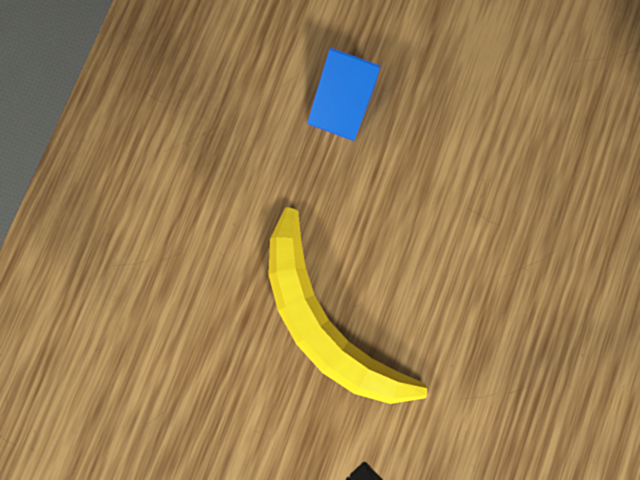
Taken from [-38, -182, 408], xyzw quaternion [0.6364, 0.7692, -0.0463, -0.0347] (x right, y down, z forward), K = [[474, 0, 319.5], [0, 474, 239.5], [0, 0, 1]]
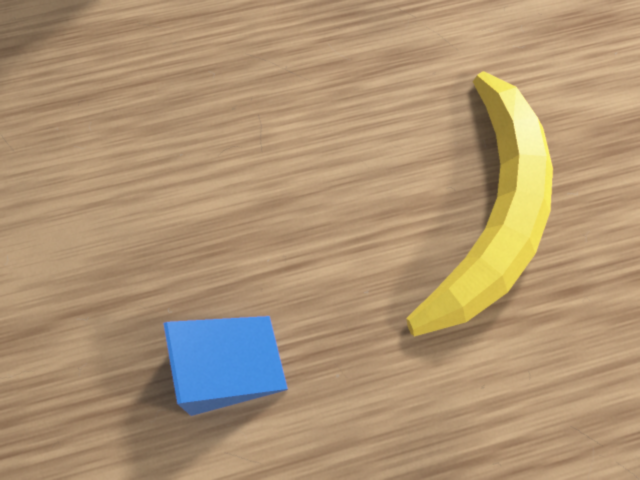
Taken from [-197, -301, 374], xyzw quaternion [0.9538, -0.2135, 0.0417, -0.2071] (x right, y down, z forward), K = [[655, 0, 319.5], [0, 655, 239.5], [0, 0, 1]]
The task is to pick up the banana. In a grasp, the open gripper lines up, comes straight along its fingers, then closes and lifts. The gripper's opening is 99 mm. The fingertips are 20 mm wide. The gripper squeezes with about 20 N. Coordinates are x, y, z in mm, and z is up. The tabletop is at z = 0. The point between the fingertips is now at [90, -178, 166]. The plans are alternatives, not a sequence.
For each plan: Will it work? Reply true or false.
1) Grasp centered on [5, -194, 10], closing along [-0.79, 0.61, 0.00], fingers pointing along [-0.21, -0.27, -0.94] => true
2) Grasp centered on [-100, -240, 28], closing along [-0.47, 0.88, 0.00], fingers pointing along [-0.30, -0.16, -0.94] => false
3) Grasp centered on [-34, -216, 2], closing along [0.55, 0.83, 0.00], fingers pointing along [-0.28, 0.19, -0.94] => false
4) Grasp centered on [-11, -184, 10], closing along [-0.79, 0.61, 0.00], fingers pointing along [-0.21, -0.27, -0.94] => true
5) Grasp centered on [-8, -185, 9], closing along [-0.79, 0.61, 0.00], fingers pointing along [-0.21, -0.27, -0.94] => true
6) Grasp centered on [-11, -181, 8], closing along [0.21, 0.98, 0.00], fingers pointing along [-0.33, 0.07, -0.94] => false
